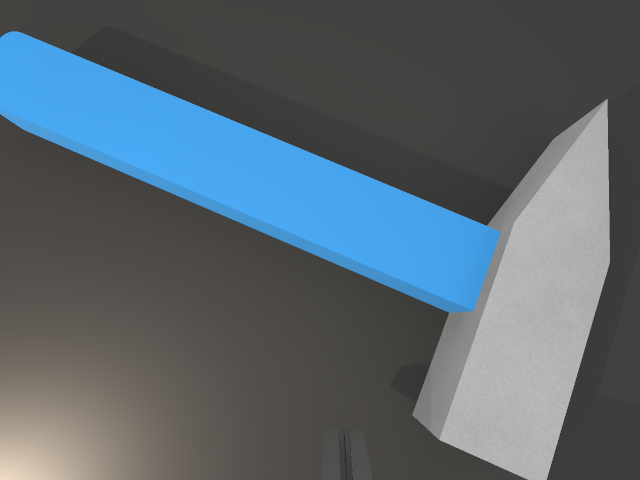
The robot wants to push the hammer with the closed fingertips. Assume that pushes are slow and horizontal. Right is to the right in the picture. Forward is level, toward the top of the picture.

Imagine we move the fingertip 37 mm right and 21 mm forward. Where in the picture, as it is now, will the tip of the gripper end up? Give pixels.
[469, 355]

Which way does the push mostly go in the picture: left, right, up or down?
right

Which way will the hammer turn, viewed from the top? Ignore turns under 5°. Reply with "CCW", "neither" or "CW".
CCW

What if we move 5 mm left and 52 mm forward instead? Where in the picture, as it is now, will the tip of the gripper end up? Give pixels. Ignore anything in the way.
[326, 250]

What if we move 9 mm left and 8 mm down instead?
[309, 428]
